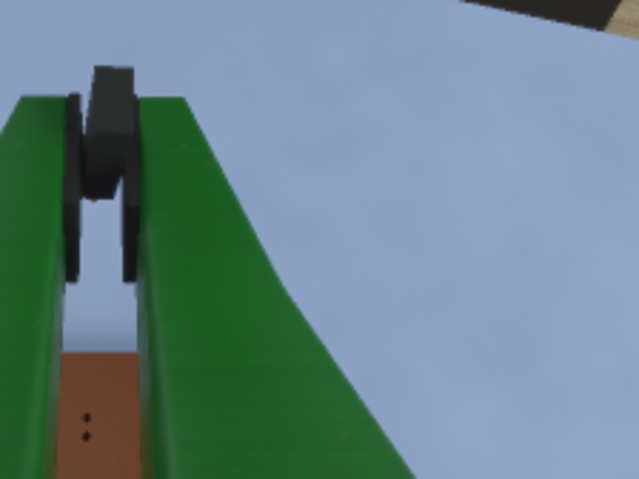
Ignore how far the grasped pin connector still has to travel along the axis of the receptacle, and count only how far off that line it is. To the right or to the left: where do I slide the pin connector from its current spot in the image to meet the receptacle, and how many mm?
To the left, 1.7 mm
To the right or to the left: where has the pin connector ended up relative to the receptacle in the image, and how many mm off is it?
To the right, 1.7 mm
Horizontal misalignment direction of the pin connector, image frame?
right
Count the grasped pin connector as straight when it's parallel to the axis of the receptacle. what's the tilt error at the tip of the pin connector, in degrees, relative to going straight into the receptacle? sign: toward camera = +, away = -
-15.9°
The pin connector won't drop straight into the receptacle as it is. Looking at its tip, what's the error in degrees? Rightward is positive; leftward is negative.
-4.2°
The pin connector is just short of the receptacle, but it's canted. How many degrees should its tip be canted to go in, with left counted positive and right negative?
-4.2°
